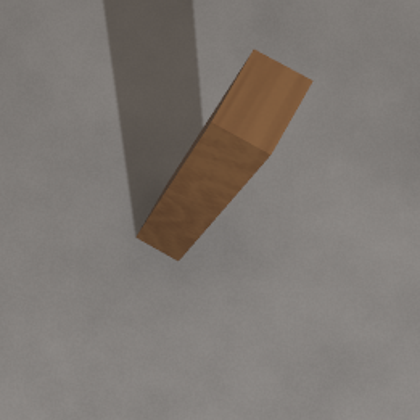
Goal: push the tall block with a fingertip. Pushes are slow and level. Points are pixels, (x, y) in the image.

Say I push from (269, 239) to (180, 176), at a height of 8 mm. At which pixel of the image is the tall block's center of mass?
(210, 171)

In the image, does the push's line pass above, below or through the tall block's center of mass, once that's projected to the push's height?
Above it

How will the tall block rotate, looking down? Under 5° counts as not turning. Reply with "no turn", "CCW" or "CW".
CCW
